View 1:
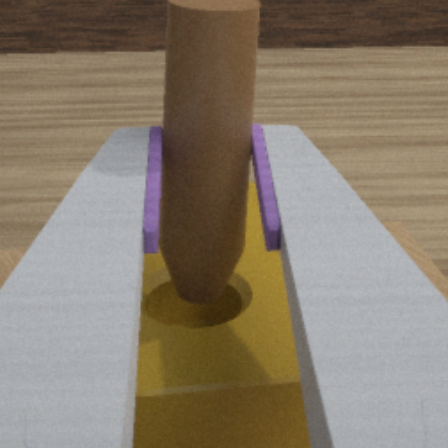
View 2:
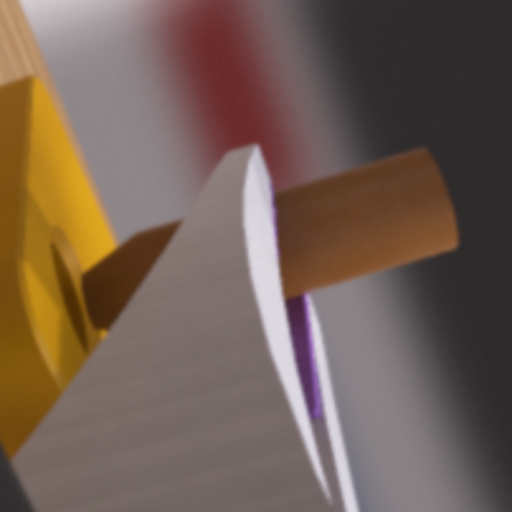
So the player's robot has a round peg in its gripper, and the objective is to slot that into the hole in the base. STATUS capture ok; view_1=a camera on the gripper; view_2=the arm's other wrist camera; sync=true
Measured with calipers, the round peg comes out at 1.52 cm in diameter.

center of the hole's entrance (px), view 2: (77, 294)
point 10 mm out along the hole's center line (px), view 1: (193, 241)

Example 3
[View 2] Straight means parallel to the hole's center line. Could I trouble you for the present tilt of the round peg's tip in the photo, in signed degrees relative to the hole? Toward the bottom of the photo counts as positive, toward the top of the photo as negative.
-3°

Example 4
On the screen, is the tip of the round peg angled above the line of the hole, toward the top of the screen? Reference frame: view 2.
Yes
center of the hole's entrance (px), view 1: (193, 293)
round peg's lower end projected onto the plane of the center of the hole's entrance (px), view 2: (79, 305)
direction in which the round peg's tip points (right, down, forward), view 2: [-0.96, 0.27, -0.07]

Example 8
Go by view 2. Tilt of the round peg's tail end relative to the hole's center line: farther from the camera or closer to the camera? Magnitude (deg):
1° farther
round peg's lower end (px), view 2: (89, 301)
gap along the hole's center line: 1.4 mm
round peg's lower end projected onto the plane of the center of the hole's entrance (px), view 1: (199, 298)
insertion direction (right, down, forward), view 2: [-0.94, 0.33, -0.07]
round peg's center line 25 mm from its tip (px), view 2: (257, 251)

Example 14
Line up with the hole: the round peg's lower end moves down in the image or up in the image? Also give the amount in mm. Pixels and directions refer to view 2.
1.5 mm up

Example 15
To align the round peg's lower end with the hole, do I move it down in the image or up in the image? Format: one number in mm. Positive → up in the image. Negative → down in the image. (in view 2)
1.5
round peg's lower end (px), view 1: (199, 290)
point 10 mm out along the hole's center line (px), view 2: (143, 270)

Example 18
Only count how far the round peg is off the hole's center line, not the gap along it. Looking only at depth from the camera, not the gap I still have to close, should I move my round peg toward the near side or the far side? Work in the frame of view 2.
Toward the far side.

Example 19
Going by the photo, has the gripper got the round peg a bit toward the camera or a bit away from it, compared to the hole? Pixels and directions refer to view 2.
A bit toward the camera, 0.9 mm.

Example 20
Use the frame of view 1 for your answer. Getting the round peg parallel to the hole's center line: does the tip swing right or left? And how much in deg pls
3° right

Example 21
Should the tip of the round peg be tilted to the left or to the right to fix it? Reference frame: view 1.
The tip should be tilted to the right.
